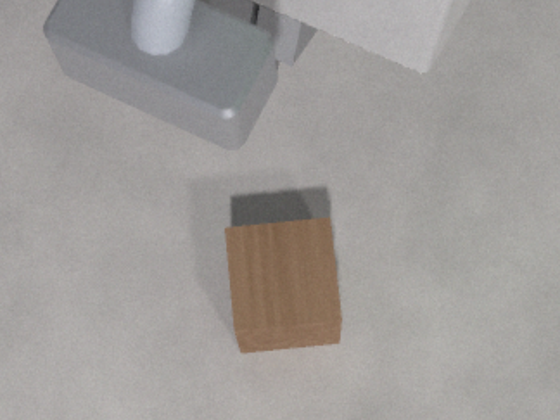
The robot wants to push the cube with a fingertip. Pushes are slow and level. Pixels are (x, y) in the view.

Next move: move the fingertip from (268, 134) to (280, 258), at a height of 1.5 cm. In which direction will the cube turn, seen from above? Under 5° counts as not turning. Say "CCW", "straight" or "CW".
straight
